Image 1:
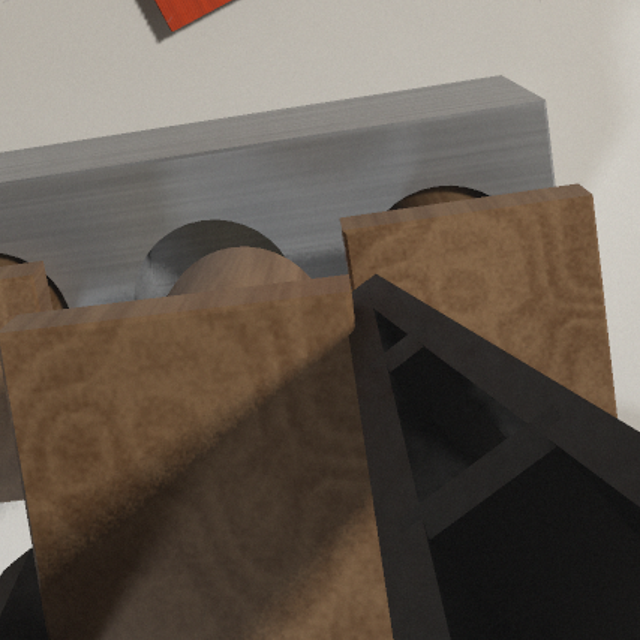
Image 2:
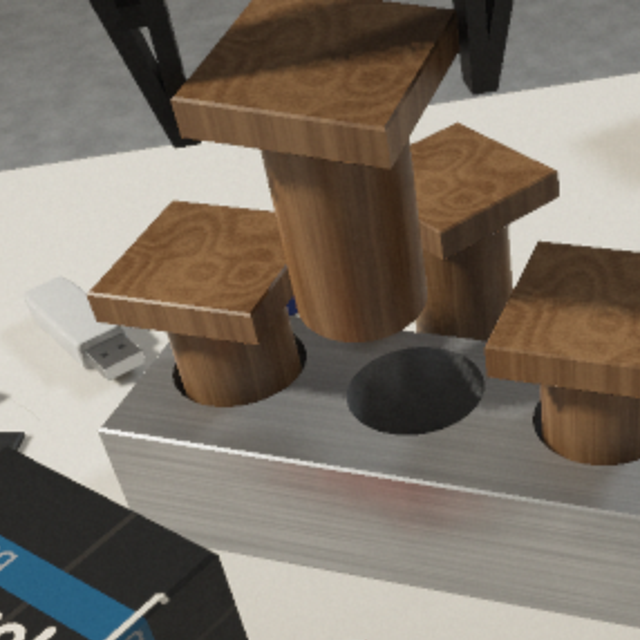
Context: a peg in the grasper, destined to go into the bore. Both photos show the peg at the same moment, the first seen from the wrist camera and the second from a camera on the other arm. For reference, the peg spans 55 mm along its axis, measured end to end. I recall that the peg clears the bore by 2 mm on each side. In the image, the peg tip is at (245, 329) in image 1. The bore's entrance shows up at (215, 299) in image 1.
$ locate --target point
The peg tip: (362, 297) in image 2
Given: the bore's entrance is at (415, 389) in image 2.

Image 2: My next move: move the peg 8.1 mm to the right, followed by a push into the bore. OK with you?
No. Swing the peg's rear end 6° further from the camera, pivoting on its tip. Then make that move, and guide it straight in.
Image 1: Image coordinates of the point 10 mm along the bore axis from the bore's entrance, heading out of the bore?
(212, 319)
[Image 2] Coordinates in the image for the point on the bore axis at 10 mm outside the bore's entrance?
(410, 354)
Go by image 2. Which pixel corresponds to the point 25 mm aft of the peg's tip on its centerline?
(345, 197)
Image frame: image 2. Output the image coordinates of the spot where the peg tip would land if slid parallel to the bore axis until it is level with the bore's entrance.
(380, 396)
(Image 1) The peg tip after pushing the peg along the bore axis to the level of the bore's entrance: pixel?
(249, 274)
